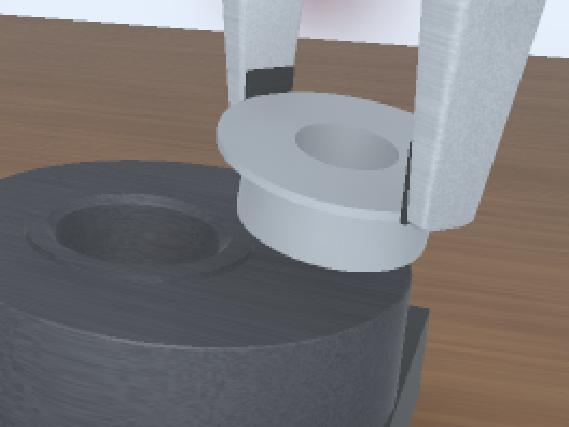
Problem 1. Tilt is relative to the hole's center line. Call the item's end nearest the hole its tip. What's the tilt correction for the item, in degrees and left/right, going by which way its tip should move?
4.9° right

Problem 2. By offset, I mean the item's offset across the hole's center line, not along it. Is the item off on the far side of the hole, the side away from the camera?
No

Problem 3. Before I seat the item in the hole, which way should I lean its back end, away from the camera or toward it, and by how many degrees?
Away from the camera, by 8.0 degrees.

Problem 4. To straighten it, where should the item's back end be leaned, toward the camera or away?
It should be leaned away from the camera.

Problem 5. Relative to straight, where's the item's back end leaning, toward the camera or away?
It's leaning toward the camera.

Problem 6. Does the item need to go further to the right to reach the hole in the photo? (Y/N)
N
